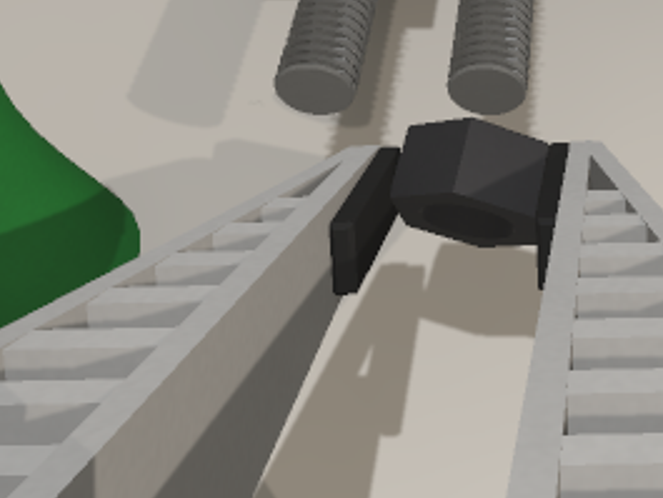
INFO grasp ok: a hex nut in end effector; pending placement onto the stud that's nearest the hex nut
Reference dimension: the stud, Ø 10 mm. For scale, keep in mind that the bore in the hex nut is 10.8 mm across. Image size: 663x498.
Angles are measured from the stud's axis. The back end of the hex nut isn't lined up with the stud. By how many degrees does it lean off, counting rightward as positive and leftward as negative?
-7°
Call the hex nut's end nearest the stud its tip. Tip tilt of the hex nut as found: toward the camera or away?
As found, the tip is tilted 14° toward the camera.
